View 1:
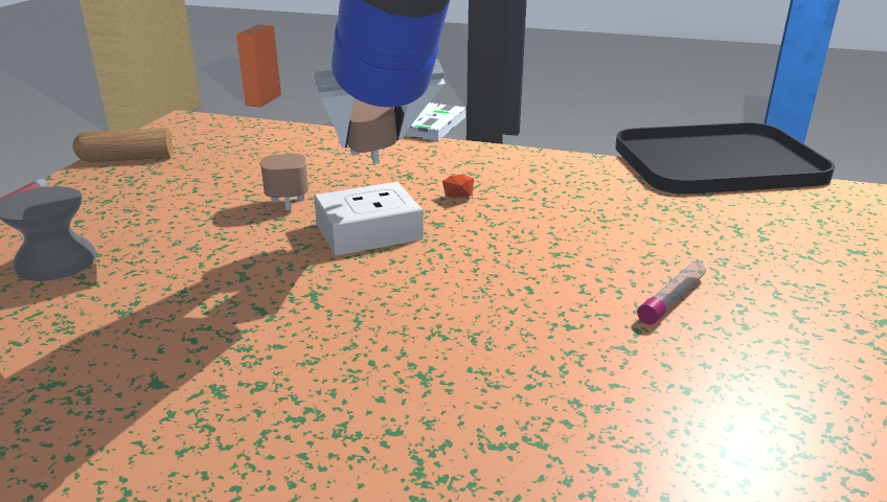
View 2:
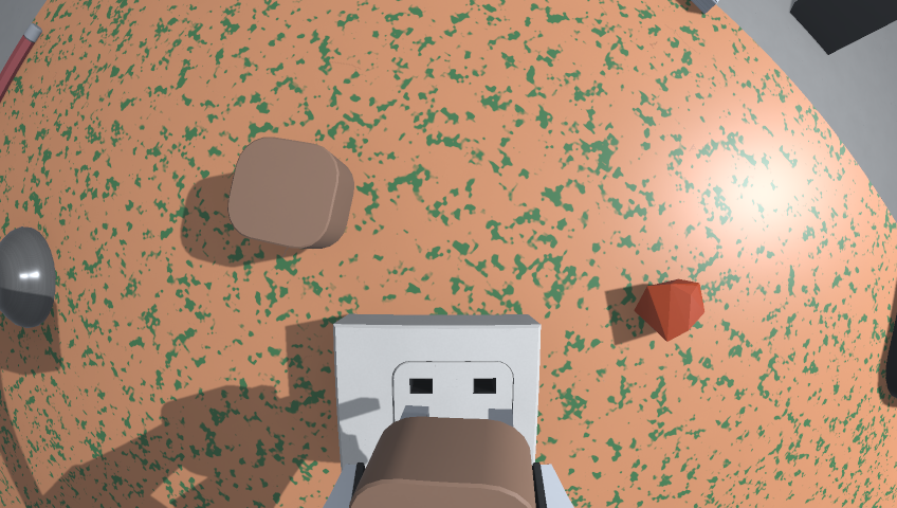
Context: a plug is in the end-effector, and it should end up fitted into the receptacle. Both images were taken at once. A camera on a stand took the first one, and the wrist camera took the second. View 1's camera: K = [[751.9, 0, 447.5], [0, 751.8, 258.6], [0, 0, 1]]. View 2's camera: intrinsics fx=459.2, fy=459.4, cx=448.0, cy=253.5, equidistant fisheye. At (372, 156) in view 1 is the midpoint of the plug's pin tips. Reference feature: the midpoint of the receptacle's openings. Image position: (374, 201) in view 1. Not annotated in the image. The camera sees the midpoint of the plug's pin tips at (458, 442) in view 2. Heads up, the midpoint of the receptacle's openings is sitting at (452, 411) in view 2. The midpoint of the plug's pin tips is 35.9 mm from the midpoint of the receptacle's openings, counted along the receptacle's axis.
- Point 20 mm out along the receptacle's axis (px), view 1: (373, 177)
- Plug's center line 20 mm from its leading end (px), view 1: (370, 134)
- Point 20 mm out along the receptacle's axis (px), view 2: (453, 433)
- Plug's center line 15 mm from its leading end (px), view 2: (453, 474)
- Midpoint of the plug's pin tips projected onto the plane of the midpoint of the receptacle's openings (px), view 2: (456, 401)
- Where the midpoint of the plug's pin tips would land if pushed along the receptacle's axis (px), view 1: (374, 198)
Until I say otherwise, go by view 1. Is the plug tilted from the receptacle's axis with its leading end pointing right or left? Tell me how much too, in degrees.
3° right
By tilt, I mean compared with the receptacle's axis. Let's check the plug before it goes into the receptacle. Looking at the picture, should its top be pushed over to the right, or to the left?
Right
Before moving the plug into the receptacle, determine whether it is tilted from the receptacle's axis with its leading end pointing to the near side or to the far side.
Far side
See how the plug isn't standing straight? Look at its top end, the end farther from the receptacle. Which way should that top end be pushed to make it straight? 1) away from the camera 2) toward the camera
1
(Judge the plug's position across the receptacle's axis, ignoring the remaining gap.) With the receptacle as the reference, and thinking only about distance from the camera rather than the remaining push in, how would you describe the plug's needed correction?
Closer to the camera
